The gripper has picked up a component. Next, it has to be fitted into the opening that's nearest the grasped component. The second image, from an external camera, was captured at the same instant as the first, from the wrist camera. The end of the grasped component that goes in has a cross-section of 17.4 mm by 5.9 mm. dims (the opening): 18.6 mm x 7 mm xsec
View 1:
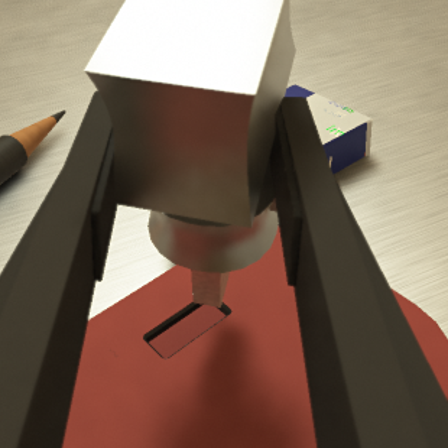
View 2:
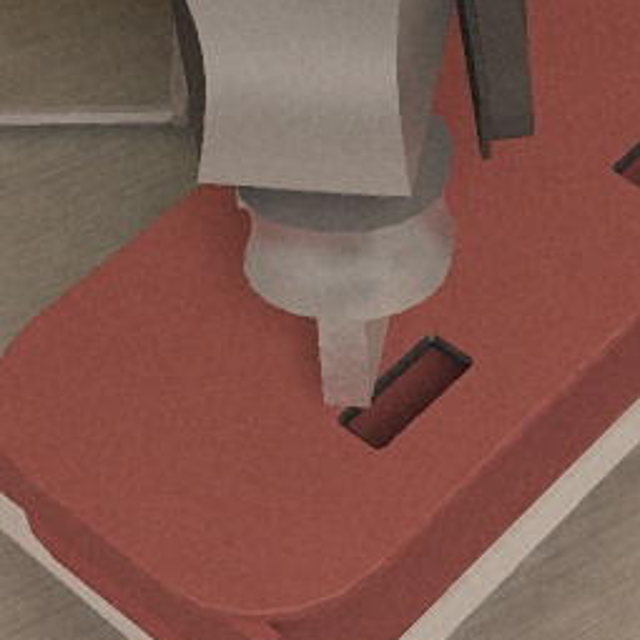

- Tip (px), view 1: [216, 272]
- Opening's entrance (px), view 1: [188, 323]
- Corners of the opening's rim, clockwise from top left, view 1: [144, 337], [208, 293], [229, 311], [165, 357]
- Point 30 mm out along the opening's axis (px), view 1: [187, 218]
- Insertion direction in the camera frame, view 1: [-0.02, 0.86, 0.50]
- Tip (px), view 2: [358, 362]
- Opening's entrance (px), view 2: [405, 390]
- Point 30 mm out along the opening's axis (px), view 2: [394, 243]
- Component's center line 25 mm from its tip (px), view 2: [348, 209]
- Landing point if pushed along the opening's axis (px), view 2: [364, 416]
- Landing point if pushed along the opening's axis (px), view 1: [215, 311]

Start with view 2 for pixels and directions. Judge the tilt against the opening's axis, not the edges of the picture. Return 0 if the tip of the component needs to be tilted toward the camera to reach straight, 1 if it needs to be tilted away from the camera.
1

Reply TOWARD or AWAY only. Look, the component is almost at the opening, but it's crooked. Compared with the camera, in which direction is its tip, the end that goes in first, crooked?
TOWARD

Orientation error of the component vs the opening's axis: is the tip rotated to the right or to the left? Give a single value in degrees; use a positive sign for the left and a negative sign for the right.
2

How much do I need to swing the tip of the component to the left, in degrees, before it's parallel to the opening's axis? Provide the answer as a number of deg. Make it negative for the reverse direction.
-2

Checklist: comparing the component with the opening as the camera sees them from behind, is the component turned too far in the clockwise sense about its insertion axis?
No

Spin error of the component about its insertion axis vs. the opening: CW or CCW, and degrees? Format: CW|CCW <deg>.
CCW 34

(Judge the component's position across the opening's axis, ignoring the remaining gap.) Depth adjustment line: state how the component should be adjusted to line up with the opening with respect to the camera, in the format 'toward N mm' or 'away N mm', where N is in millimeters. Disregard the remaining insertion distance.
away 3.7 mm

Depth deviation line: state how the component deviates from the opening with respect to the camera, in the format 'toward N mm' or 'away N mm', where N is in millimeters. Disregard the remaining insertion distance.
toward 3.7 mm

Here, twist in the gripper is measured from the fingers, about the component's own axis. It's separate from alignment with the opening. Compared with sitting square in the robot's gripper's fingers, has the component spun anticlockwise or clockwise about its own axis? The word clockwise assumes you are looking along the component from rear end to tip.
Clockwise

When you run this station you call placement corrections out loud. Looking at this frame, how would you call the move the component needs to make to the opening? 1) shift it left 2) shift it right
2

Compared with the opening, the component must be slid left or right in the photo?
Right
